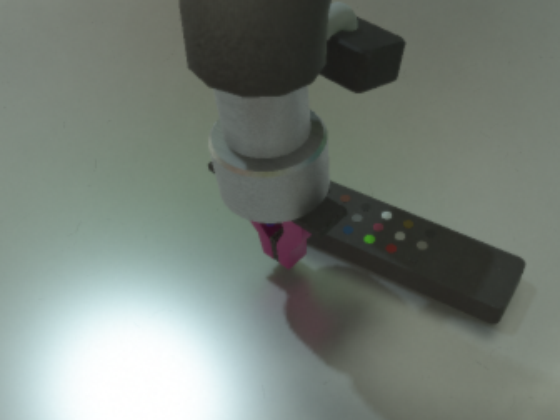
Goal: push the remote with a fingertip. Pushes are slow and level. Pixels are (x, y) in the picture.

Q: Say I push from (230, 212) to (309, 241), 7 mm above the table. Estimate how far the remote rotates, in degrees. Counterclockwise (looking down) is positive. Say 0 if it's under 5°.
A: 0
